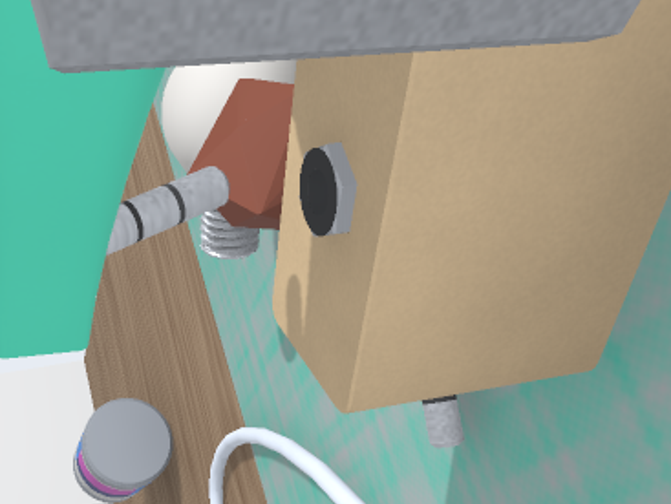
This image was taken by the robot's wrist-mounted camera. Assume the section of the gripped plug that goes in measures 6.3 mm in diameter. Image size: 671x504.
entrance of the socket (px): (317, 192)
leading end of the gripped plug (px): (221, 183)
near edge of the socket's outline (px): (327, 191)
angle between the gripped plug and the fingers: 93°
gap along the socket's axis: 9.9 mm
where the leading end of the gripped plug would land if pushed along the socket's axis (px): (281, 174)

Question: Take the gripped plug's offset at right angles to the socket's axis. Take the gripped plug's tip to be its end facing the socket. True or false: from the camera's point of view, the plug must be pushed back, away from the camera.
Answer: False

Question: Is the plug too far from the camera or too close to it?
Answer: Too far from the camera, by 12.7 mm.

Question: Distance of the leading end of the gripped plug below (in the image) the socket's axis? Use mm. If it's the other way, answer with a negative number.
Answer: -3.3

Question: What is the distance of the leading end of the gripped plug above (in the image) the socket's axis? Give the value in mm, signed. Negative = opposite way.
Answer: 3.3

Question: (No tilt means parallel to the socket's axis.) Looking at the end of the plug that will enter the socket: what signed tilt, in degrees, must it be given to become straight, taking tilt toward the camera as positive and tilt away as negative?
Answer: 15°

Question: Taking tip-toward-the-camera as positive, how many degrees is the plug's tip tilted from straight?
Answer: -15 degrees
